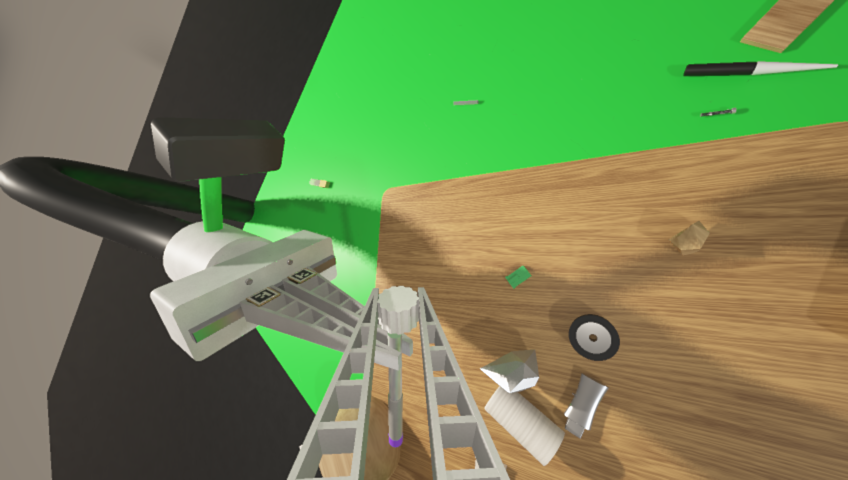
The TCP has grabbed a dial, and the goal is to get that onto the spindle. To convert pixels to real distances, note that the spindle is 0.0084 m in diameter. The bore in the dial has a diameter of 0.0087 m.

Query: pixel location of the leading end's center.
(399, 319)

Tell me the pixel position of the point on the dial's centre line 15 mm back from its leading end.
(398, 298)

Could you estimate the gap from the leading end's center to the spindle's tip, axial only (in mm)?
9.5 mm

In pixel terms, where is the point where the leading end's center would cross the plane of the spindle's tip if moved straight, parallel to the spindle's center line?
(399, 332)

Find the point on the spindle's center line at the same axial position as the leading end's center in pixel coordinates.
(394, 320)

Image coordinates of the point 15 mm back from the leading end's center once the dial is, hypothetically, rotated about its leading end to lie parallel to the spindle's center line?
(399, 298)

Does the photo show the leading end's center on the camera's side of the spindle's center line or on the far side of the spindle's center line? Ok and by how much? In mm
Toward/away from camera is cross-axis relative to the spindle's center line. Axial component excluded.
far side, 0.3 mm

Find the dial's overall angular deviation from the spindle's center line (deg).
2 degrees
